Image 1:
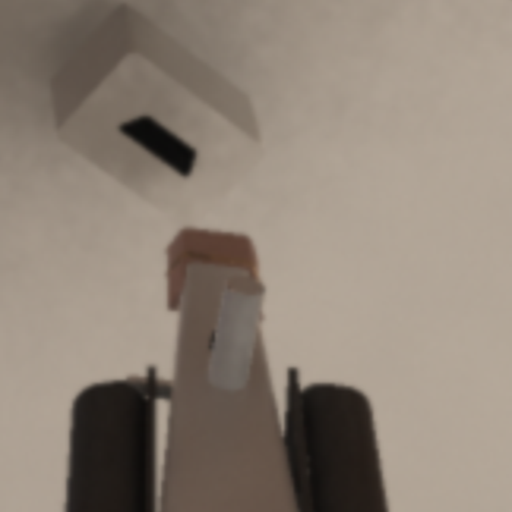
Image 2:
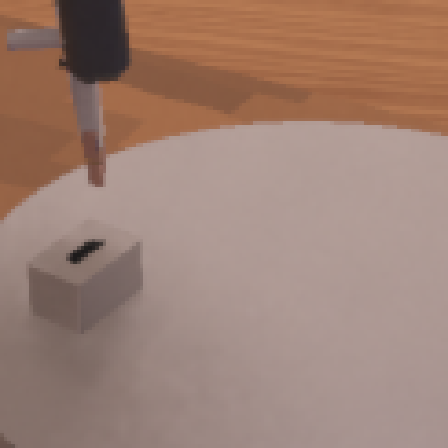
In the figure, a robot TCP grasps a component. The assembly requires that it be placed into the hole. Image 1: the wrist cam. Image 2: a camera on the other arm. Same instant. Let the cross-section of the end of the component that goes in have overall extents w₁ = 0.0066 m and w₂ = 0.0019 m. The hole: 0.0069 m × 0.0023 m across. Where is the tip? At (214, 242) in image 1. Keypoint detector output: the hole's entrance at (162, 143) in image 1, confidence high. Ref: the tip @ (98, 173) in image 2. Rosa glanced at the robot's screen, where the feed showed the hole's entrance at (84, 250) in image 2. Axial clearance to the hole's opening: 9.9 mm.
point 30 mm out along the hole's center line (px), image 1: (214, 392)
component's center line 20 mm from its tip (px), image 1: (221, 396)
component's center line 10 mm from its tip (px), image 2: (89, 109)
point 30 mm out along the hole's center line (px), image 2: (73, 42)
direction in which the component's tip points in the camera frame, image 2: [0.16, 0.80, 0.58]
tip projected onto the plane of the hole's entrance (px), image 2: (101, 238)
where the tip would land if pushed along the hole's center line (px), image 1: (197, 168)

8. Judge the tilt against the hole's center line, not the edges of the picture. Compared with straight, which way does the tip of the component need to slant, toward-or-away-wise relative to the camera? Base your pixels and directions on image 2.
Toward the camera

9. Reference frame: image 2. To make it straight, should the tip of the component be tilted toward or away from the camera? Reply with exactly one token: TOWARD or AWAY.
TOWARD

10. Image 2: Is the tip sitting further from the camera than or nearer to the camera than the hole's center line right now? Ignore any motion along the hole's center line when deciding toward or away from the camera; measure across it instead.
further

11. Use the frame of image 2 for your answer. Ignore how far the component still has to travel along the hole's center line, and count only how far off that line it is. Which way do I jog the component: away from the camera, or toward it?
toward

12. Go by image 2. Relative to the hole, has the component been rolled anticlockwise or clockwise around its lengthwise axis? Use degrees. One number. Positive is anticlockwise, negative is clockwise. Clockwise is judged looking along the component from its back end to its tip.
33.0

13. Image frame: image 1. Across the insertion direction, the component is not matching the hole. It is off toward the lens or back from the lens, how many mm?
Back from the lens, 2.8 mm.

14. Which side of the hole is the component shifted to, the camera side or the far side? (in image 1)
The far side, 2.8 mm.
